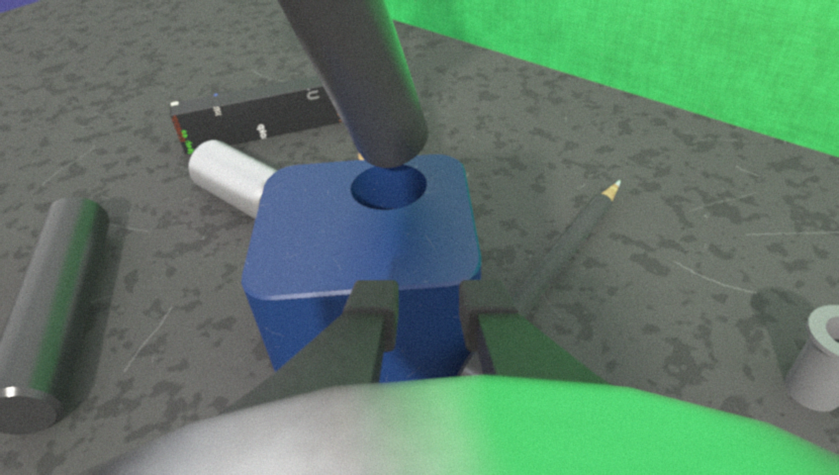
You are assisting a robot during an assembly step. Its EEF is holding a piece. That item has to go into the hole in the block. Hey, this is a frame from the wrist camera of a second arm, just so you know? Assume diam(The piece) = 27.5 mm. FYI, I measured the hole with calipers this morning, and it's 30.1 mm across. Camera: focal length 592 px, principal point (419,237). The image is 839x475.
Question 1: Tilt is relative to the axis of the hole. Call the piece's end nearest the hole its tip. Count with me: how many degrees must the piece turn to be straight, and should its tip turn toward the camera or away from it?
19 degrees, toward the camera.
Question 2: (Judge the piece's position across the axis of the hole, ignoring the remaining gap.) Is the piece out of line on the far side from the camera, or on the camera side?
On the far side from the camera, 3.9 mm.
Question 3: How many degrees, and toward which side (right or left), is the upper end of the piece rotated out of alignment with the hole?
11° to the left
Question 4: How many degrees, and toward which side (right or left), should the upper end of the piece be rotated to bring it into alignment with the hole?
11° to the right
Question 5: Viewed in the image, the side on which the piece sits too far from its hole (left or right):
Right
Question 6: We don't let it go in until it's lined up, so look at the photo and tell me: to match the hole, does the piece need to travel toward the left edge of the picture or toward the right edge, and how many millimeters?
Toward the left edge, 3.8 mm
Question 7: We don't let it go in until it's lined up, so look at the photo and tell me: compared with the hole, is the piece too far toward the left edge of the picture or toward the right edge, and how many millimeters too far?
Toward the right edge, 3.8 mm
